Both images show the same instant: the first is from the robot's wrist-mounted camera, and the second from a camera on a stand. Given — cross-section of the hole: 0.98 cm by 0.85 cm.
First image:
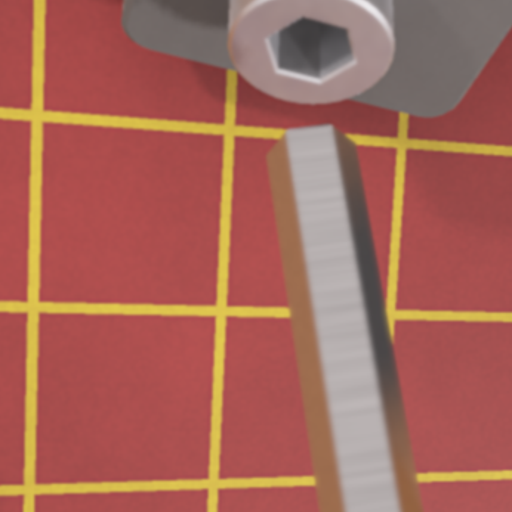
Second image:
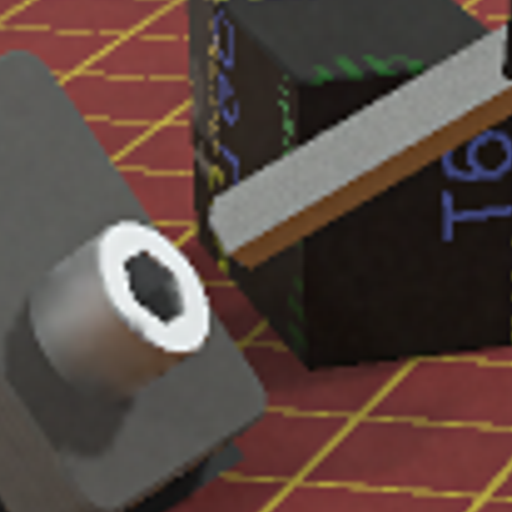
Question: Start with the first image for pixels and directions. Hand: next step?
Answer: Swing the held component's back end 8° to the left and 8° nearer to the camera, pivoting on its tip. Roll it 23° clockwise, as seen from its back end. Then slide it straight in.
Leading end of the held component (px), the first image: [310, 144]
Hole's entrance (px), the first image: [311, 51]
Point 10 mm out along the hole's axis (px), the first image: [311, 123]
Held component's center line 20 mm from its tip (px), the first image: [340, 323]
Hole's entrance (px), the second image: [155, 287]
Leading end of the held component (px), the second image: [228, 235]
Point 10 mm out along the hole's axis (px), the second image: [213, 244]
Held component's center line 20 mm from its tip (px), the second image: [366, 153]
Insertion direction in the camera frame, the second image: [-0.73, 0.52, 0.44]
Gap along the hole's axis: 12.6 mm
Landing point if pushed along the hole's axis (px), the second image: [156, 288]
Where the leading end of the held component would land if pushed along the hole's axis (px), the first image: [310, 52]
